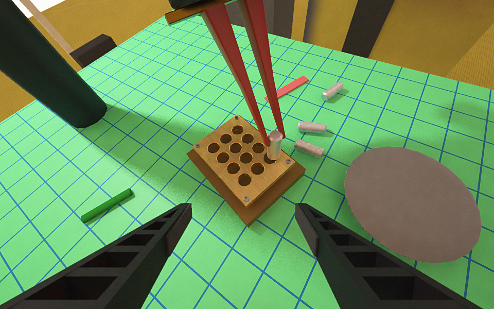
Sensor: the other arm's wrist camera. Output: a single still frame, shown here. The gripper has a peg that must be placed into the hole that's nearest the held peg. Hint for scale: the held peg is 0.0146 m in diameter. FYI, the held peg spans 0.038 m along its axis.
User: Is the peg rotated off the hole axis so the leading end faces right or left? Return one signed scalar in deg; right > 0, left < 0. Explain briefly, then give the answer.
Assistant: Leading end at (273, 155)
30 mm back along its center line: (274, 139)
If it were straight, that would be at (274, 140)
The difference has a component of 0.8 px right
At about 0.99 px/mm, that's 0.8 / 0.99 = 0.8 mm
Its tail end leans asin(0.8 / 30) = 2° that way, so its leading end points left
Final answer: -2
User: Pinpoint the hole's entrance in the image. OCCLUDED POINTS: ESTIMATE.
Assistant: (269, 157)
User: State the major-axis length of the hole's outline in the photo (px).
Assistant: 13 px
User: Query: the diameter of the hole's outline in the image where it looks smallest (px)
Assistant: 11 px
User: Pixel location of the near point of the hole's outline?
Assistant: (269, 163)
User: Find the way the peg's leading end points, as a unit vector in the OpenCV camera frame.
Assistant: [0.06, 0.56, 0.83]
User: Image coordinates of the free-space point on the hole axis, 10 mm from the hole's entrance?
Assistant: (269, 153)
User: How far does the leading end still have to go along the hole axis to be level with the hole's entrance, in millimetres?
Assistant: 1.7 mm
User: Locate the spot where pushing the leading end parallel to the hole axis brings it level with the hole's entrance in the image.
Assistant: (273, 156)
